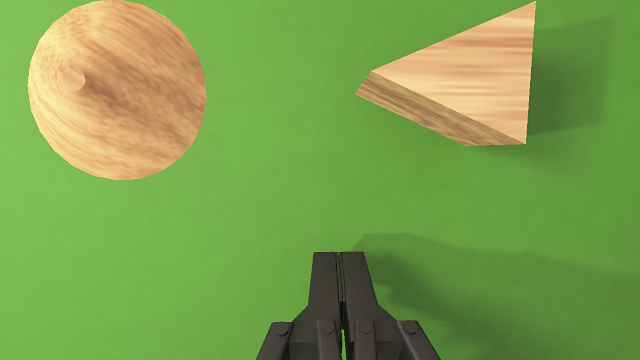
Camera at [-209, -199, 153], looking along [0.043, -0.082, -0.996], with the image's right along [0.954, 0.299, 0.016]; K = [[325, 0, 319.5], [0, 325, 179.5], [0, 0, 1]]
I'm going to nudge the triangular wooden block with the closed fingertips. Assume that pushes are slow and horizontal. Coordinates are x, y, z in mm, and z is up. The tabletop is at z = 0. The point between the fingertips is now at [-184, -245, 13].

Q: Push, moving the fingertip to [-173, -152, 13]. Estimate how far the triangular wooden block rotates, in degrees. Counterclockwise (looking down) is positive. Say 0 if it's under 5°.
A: -31

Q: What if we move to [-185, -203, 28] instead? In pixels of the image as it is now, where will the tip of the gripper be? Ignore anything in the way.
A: [368, 179]
